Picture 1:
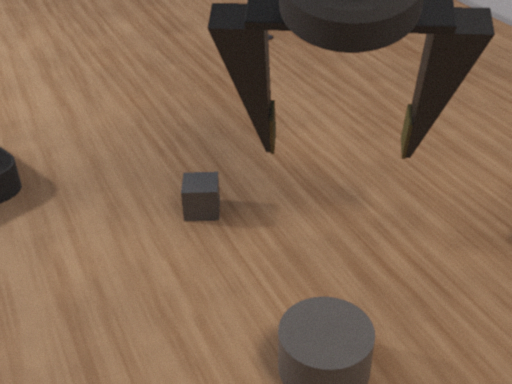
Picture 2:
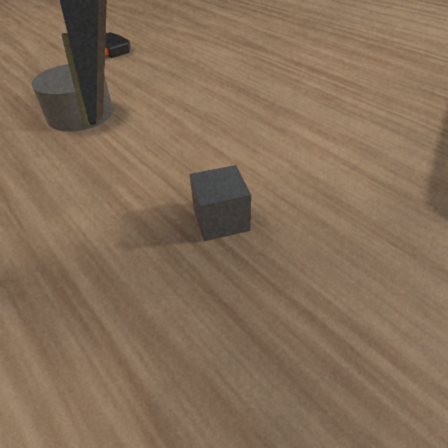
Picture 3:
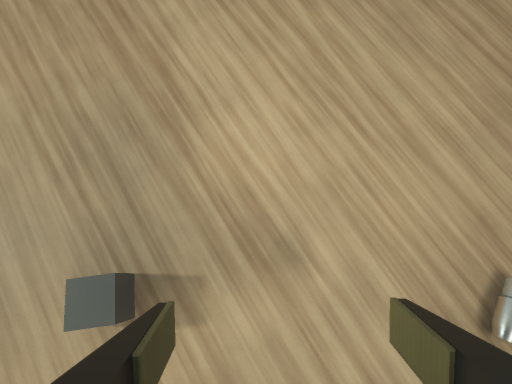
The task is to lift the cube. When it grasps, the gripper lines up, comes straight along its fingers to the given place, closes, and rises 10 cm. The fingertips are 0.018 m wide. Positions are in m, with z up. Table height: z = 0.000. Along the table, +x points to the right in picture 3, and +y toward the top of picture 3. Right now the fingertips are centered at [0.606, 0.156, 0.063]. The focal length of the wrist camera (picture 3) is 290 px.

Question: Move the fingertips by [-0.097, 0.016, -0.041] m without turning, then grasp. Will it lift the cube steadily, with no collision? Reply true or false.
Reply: true
